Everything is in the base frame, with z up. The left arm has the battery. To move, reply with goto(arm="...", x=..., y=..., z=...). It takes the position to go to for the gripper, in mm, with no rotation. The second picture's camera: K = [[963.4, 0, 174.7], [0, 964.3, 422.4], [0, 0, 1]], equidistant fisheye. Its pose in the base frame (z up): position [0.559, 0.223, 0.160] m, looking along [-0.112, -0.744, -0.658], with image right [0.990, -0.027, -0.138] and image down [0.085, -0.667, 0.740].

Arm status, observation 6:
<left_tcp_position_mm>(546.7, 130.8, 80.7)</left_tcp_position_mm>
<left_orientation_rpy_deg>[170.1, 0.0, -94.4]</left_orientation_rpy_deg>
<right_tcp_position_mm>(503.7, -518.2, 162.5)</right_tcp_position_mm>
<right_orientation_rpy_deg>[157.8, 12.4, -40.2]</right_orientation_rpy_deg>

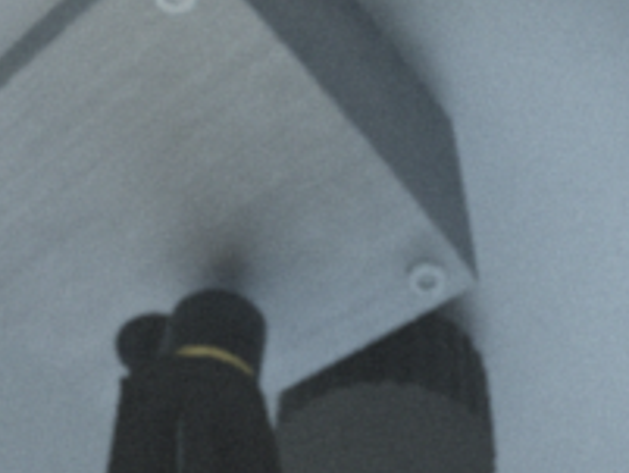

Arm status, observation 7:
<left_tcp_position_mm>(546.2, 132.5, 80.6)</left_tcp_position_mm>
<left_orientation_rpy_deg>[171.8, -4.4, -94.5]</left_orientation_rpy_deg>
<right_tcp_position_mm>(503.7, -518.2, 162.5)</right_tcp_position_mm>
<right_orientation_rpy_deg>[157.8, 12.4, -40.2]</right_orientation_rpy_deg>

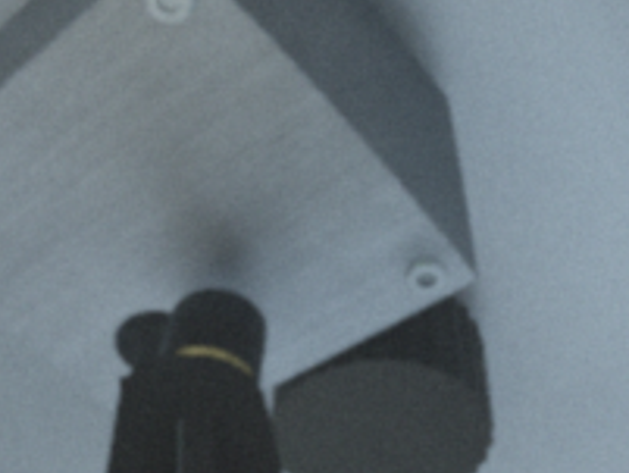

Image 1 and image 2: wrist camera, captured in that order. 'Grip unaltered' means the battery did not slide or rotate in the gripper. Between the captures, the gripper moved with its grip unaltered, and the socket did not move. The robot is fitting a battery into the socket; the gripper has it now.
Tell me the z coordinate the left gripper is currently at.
80.6
